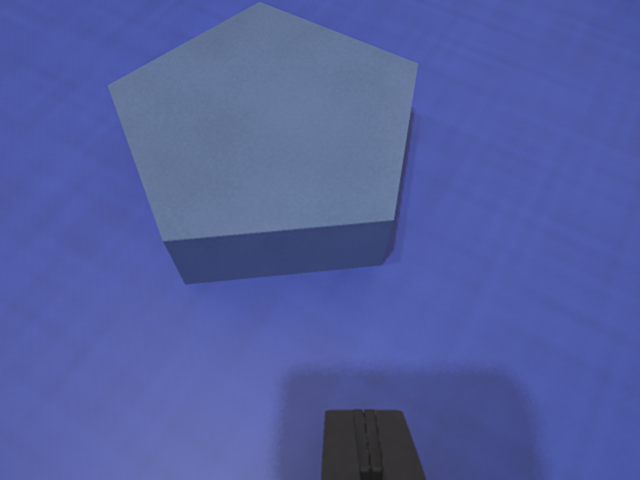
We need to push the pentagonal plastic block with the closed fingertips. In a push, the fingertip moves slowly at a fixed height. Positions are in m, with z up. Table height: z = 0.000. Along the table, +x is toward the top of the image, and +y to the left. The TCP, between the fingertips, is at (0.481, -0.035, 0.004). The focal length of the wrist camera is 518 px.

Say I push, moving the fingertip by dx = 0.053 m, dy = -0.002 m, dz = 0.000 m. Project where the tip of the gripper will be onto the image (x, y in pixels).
(360, 214)

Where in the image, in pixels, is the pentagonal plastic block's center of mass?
(272, 141)

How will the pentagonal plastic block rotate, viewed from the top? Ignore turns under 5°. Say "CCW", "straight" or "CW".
CCW
